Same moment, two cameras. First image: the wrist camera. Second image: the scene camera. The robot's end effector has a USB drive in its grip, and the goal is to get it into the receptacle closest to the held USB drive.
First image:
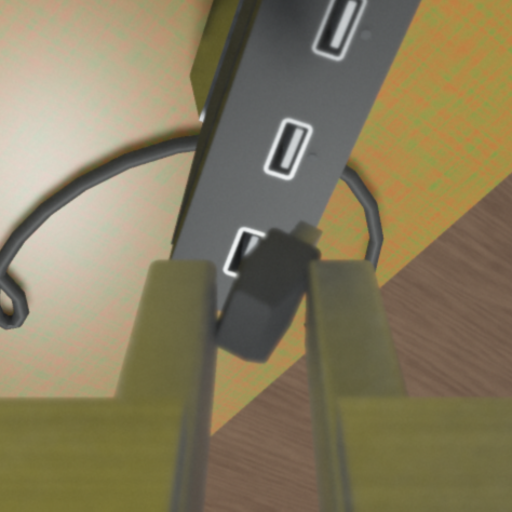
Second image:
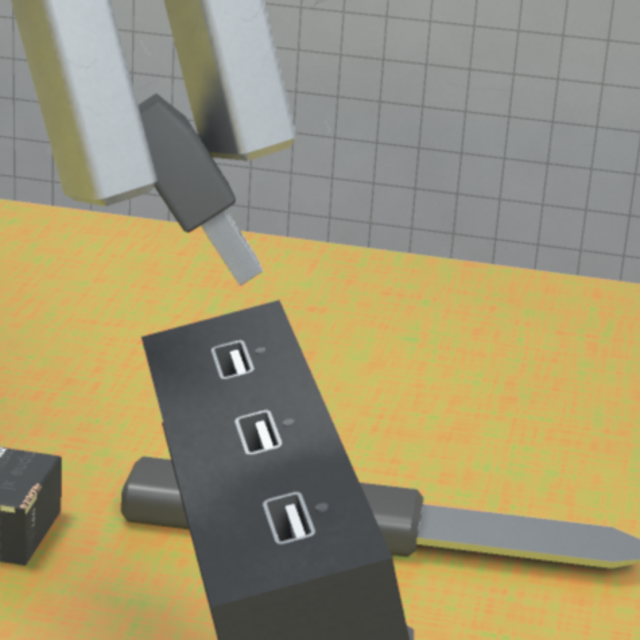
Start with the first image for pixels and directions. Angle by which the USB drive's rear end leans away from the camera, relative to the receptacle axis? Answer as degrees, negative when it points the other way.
-16
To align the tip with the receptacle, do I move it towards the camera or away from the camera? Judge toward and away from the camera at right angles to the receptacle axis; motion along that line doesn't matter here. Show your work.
The first image: tip at (299, 253), receptacle at (287, 149)
The second image: tip at (248, 270), receptacle at (258, 432)
Let g be the gap along the axis, d the offset away from the first image's camera, and s the offset to the right in the first image
s ≈ 3.7 mm
In the first image it looks 18.4 mm out along the axis: 0.51 g + 0.86 d - 0.02 s = 18.4
In the second image it looks 25.6 mm out along the axis: 0.88 g - 0.46 d + 0.16 s = 25.6
Solving: g = 30.3 mm, d = 3.5 mm
=> Towards
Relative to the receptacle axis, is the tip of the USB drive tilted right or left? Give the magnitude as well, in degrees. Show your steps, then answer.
Tip at (299, 253)
30 mm back along its center line: (245, 322)
If it were straight, that would be at (293, 374)
The difference has a component of 51.4 px left
At about 6.71 px/mm, that's 51.4 / 6.71 = 7.7 mm
Its rear end leans asin(7.7 / 30) = 15° that way, so its tip points right
=> Right, 15°
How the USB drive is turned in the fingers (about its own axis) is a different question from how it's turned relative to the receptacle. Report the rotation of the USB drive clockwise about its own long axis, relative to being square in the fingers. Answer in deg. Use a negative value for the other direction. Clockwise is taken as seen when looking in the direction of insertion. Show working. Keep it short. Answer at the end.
Across its tip, its midline runs from (288, 247) to (311, 258)
Square in the fingers, that would run from (287, 251) to (312, 254)
So it's rolled about 21° clockwise
=> 21
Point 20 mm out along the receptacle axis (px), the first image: (283, 203)
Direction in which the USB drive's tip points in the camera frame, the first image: [0.31, -0.27, 0.91]
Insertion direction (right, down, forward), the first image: [0.07, -0.54, 0.84]
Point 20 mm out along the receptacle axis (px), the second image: (233, 328)
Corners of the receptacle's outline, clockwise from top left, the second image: (237, 419), (266, 411), (279, 445), (249, 453)
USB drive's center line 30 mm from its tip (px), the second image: (146, 114)
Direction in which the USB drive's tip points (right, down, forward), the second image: [0.53, 0.80, 0.29]
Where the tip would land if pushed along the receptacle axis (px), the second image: (286, 431)
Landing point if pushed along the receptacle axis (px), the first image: (304, 164)
